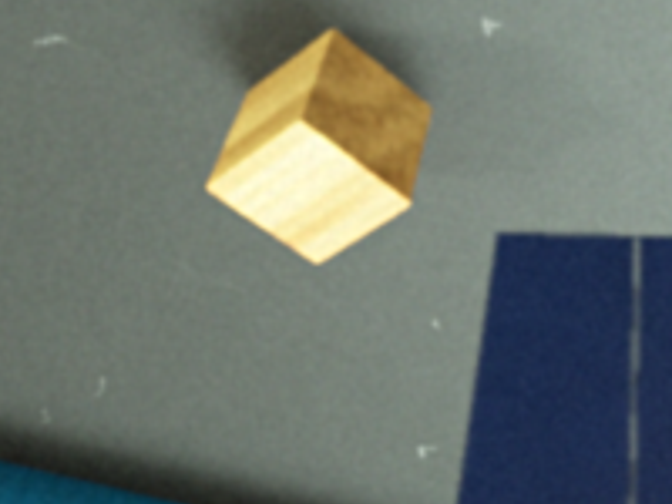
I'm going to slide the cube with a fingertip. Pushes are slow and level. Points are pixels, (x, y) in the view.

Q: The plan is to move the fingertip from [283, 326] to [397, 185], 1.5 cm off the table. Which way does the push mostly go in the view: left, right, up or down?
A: up

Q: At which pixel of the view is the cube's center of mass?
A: [325, 146]

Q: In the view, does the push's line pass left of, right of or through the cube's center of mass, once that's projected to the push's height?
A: Right of it

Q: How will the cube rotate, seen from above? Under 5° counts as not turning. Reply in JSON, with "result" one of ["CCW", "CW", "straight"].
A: {"result": "CCW"}
